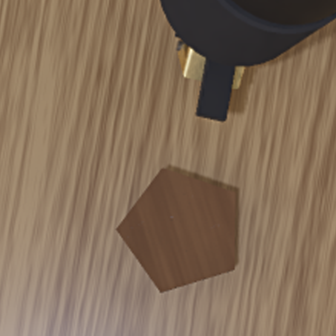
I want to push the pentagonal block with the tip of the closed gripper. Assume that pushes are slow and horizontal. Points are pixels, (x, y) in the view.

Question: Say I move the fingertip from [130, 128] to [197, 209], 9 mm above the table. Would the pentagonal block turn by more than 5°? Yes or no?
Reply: Yes
